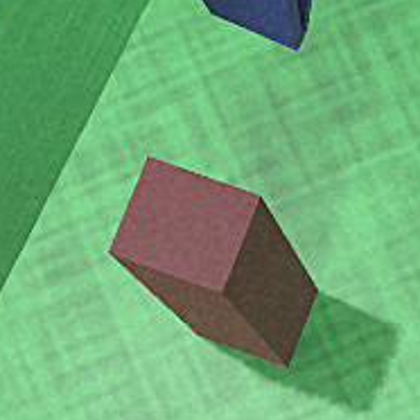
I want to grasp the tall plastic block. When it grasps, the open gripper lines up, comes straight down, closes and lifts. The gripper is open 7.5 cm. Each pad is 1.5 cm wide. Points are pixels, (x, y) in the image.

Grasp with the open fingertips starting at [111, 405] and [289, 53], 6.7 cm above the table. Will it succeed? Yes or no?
Yes
